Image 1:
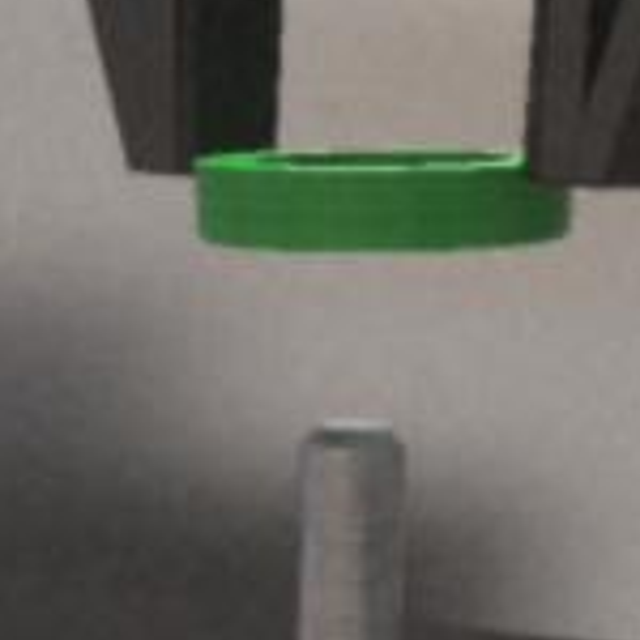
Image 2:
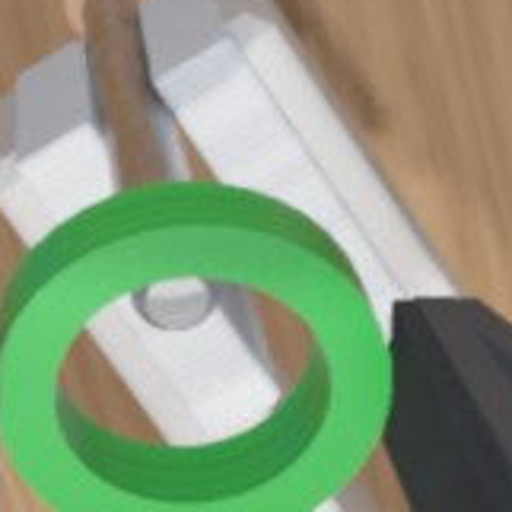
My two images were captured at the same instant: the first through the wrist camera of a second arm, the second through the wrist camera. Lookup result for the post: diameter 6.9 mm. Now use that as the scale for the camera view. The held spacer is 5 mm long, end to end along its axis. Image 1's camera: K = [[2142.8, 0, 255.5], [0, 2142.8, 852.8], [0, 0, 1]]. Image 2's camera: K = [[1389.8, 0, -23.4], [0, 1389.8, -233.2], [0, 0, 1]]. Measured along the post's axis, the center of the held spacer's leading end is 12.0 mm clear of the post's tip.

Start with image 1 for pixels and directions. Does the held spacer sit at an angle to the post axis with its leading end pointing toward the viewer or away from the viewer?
away
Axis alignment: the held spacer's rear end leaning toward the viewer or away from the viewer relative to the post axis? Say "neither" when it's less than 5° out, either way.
neither
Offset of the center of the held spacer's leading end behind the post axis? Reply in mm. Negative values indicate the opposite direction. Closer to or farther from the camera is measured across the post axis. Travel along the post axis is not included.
5.5
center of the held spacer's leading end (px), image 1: [383, 234]
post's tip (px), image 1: [354, 424]
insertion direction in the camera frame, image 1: [-0.02, 0.95, 0.31]
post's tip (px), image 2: [177, 301]
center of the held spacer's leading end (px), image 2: [181, 340]
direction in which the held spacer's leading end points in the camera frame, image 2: [-0.01, -0.31, 0.95]
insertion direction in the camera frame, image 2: [0.00, -0.25, 0.97]
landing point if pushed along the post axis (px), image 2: [158, 236]
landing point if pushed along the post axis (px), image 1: [377, 415]
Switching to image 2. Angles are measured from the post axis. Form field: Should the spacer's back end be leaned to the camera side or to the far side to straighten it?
The back end should be leaned 3° to the camera side.
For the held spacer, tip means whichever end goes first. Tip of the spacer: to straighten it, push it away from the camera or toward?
Away
